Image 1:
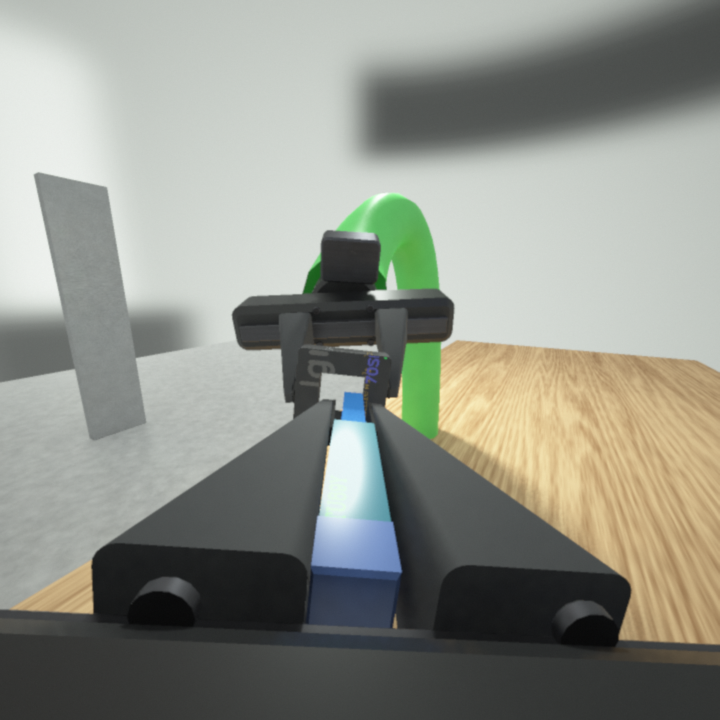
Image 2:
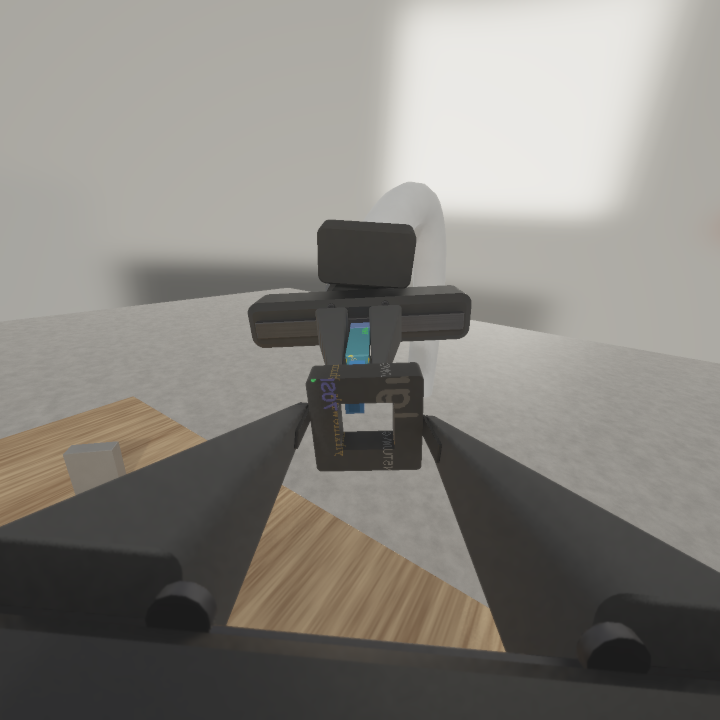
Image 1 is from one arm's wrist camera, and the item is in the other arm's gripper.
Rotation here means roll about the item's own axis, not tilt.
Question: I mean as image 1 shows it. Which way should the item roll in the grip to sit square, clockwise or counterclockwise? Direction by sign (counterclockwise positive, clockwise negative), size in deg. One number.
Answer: 9
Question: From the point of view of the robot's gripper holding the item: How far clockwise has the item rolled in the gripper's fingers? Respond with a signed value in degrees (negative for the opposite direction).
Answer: -9
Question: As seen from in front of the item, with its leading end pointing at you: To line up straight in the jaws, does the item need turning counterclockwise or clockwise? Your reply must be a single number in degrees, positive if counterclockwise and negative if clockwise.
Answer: 9
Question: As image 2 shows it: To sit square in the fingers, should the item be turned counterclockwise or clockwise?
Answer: clockwise
